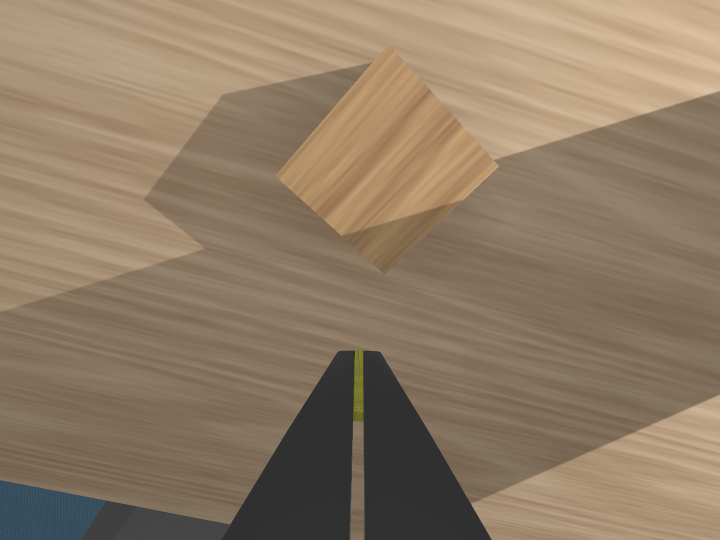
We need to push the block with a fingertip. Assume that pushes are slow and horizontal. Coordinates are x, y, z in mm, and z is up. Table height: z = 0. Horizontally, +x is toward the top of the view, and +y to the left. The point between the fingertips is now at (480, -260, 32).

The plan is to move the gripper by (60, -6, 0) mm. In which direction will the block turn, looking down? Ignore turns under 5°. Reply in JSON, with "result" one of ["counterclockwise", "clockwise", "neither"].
{"result": "counterclockwise"}

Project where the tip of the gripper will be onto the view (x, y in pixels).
(377, 205)

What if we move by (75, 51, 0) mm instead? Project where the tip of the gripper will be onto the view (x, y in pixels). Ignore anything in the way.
(203, 160)

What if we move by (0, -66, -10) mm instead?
(516, 341)

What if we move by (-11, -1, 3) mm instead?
(360, 383)

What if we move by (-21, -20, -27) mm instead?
(401, 360)

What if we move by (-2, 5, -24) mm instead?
(348, 328)

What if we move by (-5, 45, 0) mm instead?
(246, 364)
